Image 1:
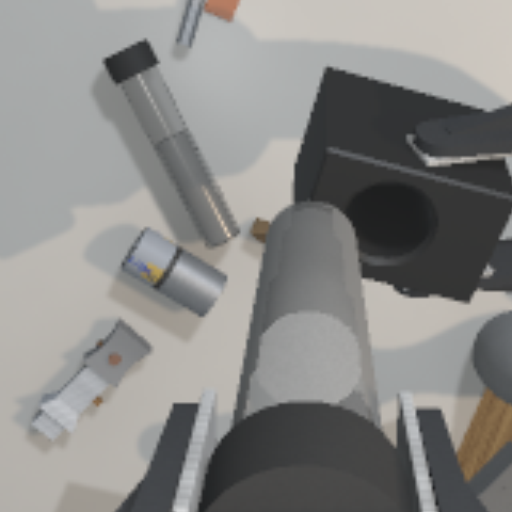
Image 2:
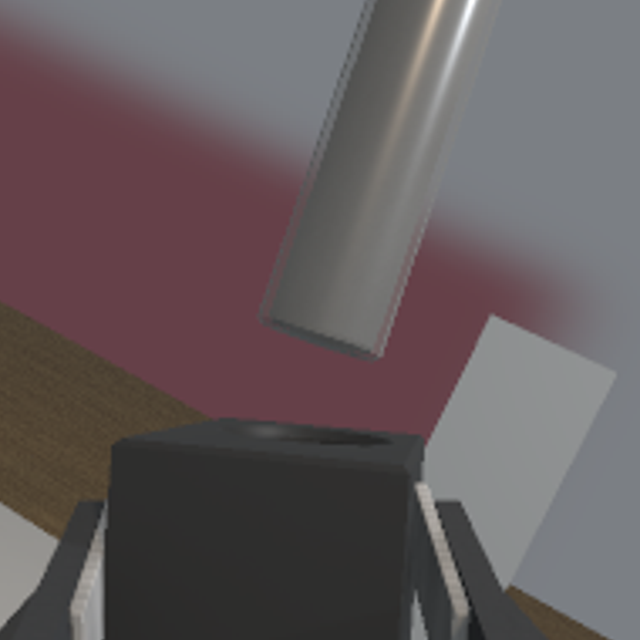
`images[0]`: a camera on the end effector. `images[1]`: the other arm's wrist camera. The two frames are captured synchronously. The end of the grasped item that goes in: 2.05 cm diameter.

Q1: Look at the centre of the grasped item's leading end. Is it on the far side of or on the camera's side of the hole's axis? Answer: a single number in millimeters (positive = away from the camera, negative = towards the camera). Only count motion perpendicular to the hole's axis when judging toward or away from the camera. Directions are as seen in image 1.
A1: -4.3

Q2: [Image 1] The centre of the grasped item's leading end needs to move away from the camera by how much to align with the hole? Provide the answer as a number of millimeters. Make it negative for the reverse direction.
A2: 4.3

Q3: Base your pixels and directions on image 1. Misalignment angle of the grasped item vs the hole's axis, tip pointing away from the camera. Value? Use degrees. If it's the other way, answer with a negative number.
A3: 15

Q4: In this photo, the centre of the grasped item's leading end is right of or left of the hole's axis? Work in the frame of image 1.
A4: left

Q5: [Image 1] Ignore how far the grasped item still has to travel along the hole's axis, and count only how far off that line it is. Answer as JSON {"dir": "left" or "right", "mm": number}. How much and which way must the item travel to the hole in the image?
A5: {"dir": "right", "mm": 18.2}
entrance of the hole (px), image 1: (387, 224)
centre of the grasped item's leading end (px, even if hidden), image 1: (310, 243)
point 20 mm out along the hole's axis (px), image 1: (393, 272)
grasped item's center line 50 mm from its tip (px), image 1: (308, 335)
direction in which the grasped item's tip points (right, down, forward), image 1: [0.00, -0.29, 0.96]
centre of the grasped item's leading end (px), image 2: (317, 342)
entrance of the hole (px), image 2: (305, 434)
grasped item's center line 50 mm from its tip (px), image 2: (417, 46)
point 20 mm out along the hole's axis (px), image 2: (316, 289)
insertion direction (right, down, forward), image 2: [-0.07, 1.00, -0.02]
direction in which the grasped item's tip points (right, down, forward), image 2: [-0.32, 0.95, -0.04]
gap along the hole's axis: 13.0 mm
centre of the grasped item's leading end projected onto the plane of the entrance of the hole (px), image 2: (311, 425)
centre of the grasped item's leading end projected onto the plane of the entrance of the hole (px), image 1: (311, 213)

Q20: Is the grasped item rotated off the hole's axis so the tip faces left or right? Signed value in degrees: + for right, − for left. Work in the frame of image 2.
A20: -15

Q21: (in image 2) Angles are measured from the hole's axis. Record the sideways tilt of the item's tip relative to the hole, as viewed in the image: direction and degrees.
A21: Left, 15°
